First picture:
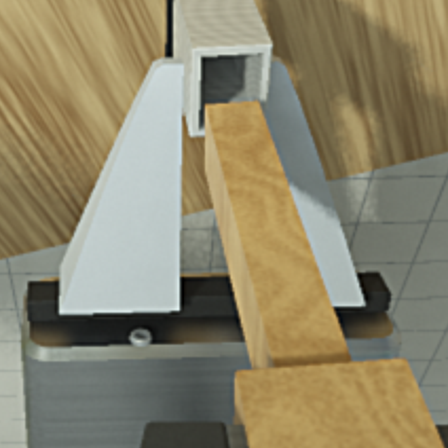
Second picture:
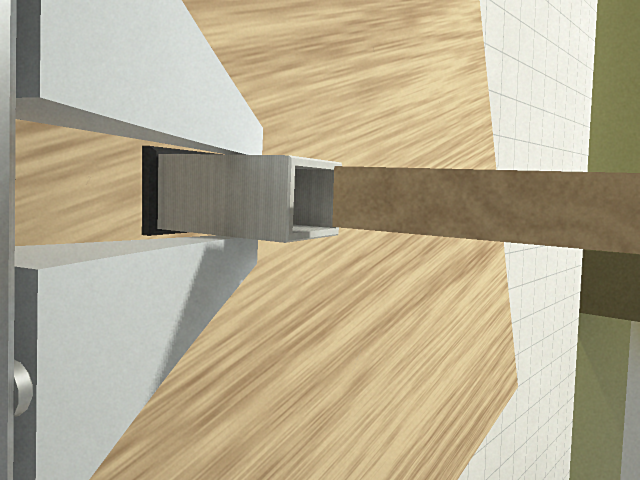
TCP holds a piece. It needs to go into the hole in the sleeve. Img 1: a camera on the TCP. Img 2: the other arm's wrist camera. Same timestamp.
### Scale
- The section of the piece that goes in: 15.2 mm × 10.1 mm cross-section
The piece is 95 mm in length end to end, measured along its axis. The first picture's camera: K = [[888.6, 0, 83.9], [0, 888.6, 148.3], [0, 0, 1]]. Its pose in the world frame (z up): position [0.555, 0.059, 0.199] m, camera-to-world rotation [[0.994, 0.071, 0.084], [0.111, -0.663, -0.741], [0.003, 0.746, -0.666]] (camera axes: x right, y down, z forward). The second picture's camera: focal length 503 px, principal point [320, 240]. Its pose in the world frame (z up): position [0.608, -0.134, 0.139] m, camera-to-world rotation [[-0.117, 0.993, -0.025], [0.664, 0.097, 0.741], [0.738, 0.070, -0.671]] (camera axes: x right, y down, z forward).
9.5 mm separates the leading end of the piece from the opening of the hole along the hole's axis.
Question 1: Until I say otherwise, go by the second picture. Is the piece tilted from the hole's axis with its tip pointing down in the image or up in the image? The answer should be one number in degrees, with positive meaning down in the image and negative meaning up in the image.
0
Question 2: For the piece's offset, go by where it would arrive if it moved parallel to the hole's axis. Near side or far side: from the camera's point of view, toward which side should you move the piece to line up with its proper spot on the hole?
Far side
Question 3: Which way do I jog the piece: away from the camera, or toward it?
away
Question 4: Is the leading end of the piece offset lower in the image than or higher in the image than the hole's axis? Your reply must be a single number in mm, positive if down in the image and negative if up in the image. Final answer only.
-1.1
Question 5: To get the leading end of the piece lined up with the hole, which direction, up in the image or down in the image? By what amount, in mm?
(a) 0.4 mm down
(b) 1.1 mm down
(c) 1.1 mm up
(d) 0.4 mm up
b
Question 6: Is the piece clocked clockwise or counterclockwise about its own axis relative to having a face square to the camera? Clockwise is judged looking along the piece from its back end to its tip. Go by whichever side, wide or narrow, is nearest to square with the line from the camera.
counterclockwise
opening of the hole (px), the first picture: [230, 92]
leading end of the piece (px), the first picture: [230, 136]
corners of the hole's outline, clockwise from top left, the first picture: [201, 56], [263, 53], [257, 127], [198, 130]
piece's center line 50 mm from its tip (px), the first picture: [286, 325]
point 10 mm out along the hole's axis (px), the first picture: [238, 120]
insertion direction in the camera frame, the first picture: [-0.03, -0.57, 0.82]
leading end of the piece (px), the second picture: [352, 195]
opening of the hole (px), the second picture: [317, 199]
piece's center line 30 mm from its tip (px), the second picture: [533, 205]
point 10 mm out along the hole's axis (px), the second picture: [364, 202]
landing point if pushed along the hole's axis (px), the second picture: [307, 192]
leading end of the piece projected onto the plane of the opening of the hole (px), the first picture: [223, 110]
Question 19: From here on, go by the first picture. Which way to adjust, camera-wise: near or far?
Near.
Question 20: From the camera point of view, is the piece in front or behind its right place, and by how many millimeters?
Behind, 3.4 mm
